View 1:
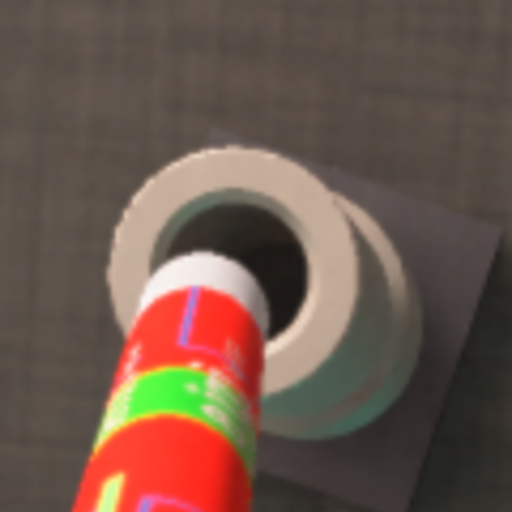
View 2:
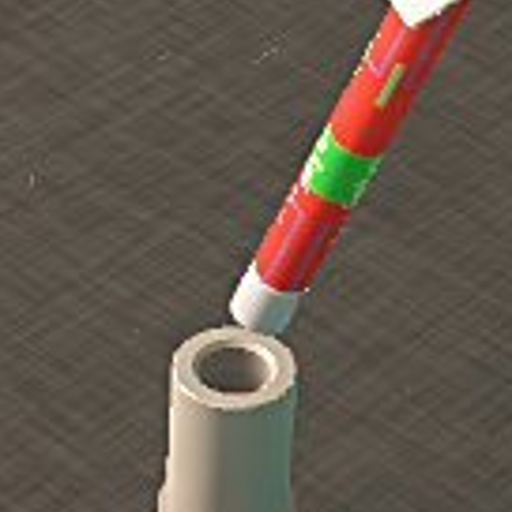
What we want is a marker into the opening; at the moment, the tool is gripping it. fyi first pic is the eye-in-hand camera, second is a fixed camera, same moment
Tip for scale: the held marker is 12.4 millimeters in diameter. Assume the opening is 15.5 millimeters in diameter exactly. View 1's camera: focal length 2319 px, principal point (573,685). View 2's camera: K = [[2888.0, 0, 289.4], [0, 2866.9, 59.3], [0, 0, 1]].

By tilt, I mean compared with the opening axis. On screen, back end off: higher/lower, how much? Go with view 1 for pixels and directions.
Lower, 18°
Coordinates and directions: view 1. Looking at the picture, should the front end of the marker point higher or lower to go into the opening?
lower
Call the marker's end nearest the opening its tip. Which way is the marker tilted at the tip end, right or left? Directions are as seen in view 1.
Left
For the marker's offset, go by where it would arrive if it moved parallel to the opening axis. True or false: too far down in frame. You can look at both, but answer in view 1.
True
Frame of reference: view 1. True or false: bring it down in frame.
False
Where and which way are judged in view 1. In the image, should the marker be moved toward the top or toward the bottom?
Top
